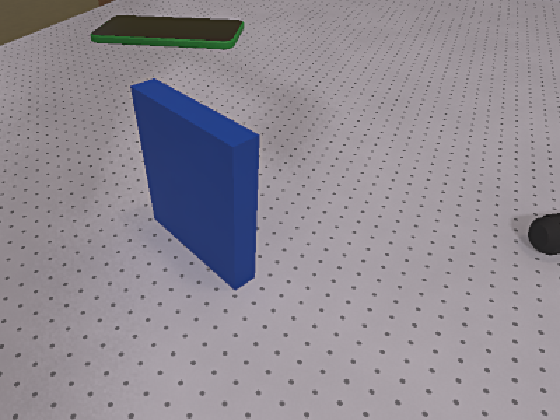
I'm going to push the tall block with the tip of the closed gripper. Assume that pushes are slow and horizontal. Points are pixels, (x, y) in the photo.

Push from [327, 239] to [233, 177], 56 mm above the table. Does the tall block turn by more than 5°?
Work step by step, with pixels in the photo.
In the photo, it goes mostly left.
The center of mass is at [195, 186]. Projected to the push's height, it's at [192, 150].
The push's line passes through the center of mass.
Pushing left, through the center of mass, slides it with almost no turn.
Answer: No.
